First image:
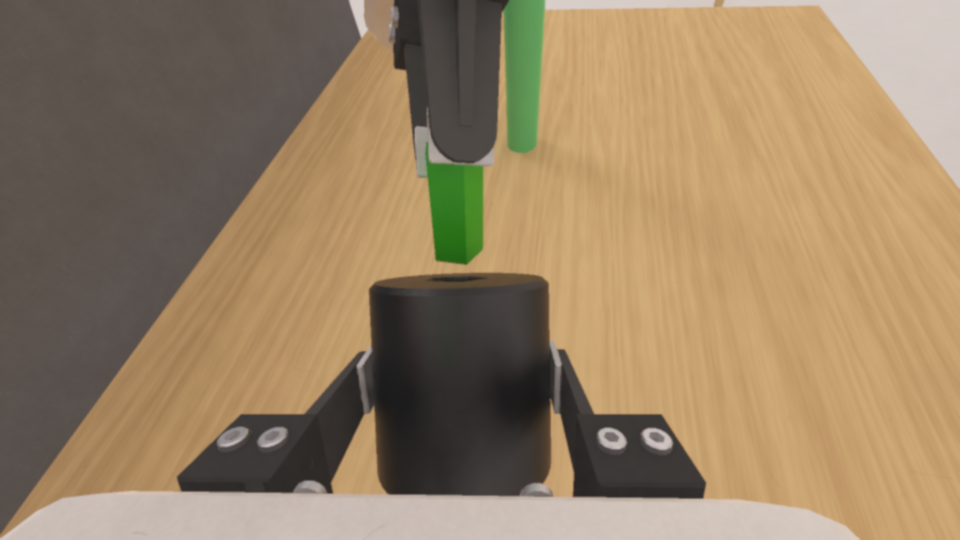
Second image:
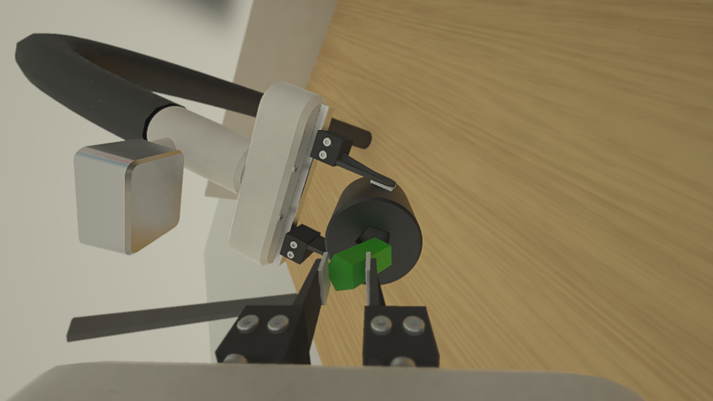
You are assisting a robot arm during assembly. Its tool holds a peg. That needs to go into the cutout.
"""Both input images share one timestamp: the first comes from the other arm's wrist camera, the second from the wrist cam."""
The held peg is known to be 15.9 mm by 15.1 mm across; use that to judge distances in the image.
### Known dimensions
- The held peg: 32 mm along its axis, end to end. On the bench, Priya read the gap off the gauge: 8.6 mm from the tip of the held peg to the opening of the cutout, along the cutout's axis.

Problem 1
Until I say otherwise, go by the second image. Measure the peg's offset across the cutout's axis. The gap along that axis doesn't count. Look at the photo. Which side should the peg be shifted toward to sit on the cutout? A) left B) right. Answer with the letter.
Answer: A

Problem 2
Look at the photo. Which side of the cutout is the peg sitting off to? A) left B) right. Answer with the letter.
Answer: B

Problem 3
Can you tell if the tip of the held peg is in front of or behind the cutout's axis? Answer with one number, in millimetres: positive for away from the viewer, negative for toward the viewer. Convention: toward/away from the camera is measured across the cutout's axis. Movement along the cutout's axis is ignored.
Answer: 2

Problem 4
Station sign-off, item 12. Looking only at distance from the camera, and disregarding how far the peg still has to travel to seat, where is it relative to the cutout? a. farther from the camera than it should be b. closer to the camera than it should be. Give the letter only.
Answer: a

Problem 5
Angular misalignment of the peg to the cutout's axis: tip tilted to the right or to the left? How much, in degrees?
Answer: 31° right

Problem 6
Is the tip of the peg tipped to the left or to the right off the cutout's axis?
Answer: Right

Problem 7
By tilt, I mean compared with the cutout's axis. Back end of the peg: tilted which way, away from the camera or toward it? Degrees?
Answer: Toward the camera, 11°

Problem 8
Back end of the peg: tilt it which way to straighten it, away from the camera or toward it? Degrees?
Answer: Away from the camera, 11°

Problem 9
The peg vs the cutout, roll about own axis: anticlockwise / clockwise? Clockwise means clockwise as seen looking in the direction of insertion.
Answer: Anticlockwise

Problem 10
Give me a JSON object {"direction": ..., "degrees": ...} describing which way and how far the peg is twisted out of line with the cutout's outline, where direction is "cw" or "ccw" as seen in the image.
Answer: {"direction": "ccw", "degrees": 8}
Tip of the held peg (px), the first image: (456, 250)
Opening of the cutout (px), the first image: (455, 278)
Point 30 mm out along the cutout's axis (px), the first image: (452, 180)
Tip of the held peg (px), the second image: (379, 253)
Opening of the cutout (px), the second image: (374, 242)
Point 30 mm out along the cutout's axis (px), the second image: (374, 274)
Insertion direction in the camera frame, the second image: [0.06, -0.30, 0.95]
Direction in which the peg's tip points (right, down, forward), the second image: [0.58, -0.10, 0.81]
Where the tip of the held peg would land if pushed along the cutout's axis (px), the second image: (379, 245)
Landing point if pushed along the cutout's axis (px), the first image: (457, 277)

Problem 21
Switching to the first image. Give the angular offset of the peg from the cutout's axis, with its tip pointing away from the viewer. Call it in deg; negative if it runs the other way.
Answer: 33

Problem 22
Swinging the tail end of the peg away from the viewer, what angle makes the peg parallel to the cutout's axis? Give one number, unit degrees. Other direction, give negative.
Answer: 33

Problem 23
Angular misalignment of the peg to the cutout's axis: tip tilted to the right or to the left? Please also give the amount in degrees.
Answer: 1° right
